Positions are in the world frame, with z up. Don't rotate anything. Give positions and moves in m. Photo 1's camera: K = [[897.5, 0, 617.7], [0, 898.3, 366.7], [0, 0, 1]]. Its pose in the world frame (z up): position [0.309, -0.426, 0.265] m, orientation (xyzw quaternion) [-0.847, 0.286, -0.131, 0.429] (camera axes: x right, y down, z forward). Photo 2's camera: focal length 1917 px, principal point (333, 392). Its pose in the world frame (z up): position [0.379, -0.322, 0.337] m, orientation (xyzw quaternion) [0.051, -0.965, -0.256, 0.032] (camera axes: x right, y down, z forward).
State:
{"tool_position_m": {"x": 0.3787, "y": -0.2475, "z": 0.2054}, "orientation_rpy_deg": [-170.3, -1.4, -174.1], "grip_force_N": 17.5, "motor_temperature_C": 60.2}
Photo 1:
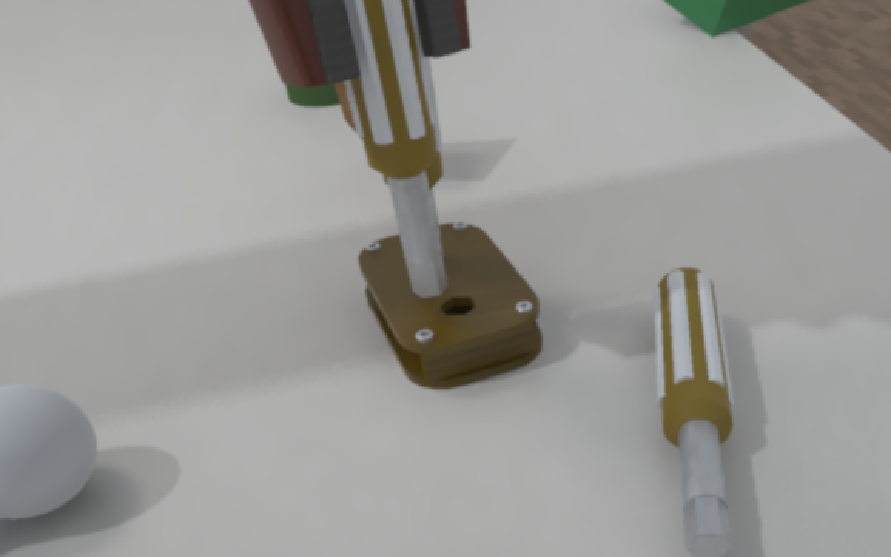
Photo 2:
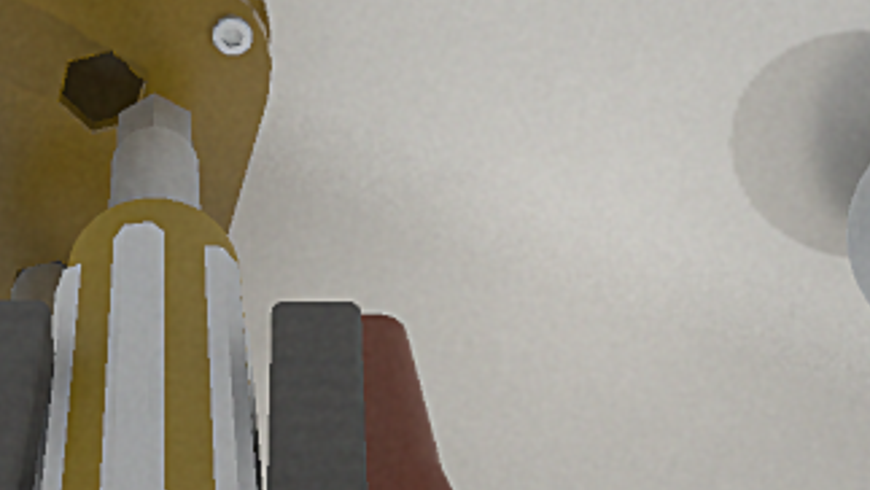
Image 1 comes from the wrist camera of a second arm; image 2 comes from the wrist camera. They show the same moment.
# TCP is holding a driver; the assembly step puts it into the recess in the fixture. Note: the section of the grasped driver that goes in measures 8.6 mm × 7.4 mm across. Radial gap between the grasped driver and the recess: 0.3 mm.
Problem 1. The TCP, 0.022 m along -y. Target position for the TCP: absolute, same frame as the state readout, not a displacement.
{"x": 0.3787, "y": -0.2695, "z": 0.2054}
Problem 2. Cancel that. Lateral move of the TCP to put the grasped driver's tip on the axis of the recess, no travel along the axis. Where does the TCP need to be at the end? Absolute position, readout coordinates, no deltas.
{"x": 0.3848, "y": -0.2487, "z": 0.2054}
